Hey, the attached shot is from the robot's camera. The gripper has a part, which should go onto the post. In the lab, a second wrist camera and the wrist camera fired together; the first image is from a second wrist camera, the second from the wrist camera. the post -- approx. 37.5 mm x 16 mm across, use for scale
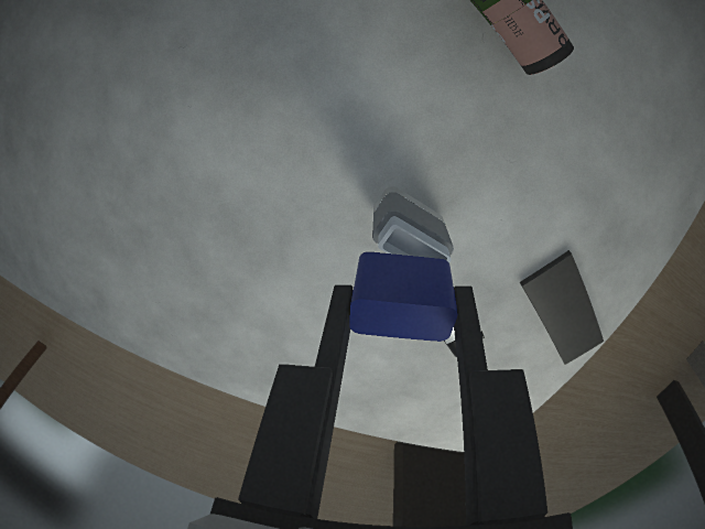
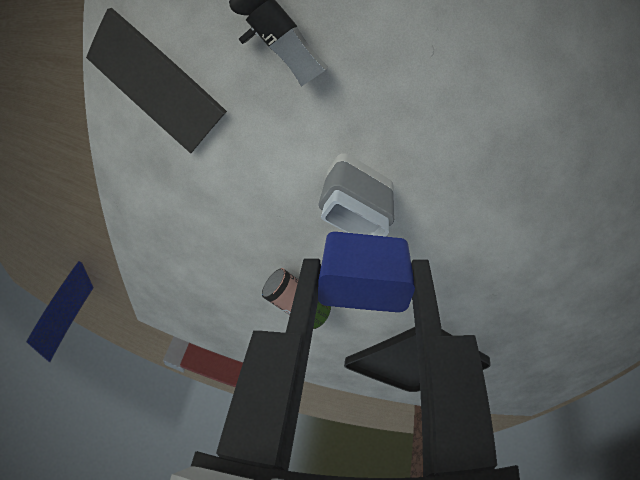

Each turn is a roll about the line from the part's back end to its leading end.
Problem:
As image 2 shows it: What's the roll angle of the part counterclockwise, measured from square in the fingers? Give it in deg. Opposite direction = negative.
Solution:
-7
